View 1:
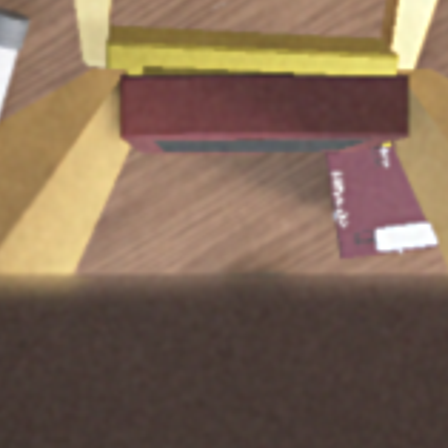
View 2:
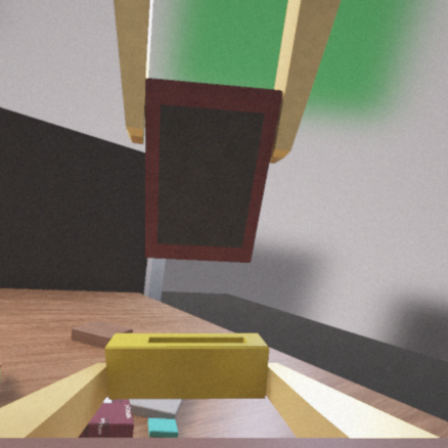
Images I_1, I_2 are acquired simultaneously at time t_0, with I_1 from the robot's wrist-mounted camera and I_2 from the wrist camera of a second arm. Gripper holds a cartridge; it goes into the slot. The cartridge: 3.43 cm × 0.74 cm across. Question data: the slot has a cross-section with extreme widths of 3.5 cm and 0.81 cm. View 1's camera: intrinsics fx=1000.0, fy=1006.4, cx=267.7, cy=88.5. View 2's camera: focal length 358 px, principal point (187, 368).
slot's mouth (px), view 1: (234, 91)
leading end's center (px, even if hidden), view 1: (249, 130)
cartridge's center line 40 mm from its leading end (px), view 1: (264, 109)
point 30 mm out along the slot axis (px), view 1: (249, 132)
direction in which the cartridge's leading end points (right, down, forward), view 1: [-0.07, 0.10, 0.99]
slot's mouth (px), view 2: (197, 339)
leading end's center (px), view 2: (197, 256)
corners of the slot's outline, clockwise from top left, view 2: (149, 337), (243, 336), (247, 342), (147, 343)
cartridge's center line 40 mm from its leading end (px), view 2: (211, 108)
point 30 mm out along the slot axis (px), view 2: (198, 252)
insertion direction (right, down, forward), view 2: [0.00, 0.94, 0.35]
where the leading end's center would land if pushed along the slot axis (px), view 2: (196, 339)
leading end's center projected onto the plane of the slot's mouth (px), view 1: (234, 90)
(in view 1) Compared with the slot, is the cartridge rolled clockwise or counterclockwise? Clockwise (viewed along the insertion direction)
counterclockwise
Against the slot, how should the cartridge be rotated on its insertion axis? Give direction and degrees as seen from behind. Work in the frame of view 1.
Clockwise 3°
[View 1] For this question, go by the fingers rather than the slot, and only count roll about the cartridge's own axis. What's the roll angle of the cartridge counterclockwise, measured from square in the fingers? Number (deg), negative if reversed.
1
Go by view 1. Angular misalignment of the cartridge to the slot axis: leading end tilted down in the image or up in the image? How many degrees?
down, 19 deg
